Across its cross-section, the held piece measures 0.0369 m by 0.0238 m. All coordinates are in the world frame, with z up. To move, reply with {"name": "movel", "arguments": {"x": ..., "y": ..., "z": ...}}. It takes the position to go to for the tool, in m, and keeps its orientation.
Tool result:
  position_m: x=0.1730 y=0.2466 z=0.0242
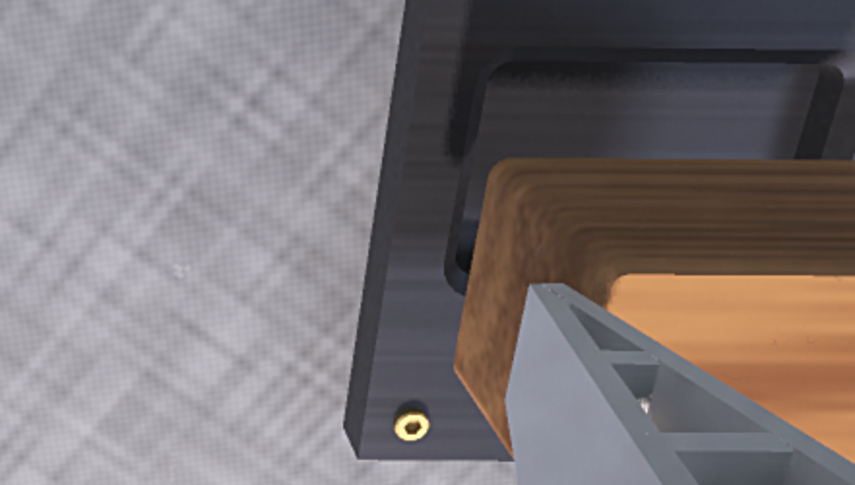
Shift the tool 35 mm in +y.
{"name": "movel", "arguments": {"x": 0.1730, "y": 0.2816, "z": 0.0242}}
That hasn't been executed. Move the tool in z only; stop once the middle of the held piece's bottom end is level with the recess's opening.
{"name": "movel", "arguments": {"x": 0.1730, "y": 0.2466, "z": 0.0098}}
